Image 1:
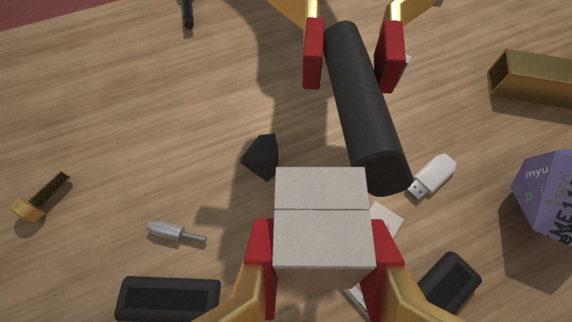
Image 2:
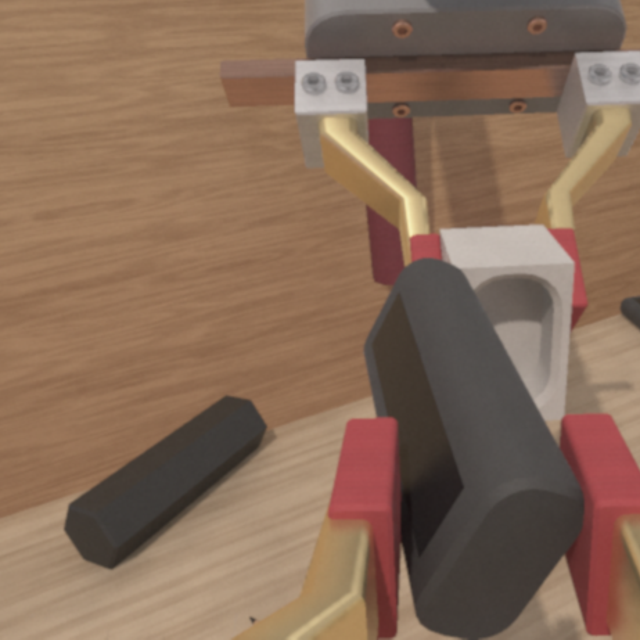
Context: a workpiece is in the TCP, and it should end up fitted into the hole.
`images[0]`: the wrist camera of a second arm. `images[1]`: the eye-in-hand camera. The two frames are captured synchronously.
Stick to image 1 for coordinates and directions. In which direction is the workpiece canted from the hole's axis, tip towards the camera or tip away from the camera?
Towards
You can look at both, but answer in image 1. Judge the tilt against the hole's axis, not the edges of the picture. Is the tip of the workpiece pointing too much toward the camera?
Yes
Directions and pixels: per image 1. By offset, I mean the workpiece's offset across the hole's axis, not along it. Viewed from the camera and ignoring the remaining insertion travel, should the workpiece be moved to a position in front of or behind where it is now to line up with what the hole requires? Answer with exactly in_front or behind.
behind
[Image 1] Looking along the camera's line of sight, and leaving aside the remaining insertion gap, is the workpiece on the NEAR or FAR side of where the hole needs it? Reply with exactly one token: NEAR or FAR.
NEAR
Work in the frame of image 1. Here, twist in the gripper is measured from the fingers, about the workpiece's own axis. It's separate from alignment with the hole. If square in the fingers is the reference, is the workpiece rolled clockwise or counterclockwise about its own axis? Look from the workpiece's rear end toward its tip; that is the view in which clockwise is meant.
Clockwise
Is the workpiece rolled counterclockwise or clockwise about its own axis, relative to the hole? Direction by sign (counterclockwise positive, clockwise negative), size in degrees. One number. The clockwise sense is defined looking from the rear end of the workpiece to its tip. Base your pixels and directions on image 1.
-27
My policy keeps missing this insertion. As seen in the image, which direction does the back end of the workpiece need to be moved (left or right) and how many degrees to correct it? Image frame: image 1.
Right, 7 degrees
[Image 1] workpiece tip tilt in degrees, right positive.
7
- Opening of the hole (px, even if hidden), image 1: (316, 193)
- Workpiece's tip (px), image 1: (384, 178)
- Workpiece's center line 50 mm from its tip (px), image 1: (350, 65)
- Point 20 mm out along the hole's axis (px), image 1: (314, 139)
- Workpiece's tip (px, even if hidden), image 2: (414, 316)
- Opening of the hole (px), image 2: (511, 348)
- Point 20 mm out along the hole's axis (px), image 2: (534, 400)
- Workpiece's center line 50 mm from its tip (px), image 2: (480, 505)
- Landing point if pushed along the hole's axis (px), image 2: (414, 314)
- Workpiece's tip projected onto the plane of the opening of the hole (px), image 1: (385, 182)
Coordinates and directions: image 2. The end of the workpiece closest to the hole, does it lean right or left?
It leans left.
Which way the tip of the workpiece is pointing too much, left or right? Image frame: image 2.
It points too much to the left.
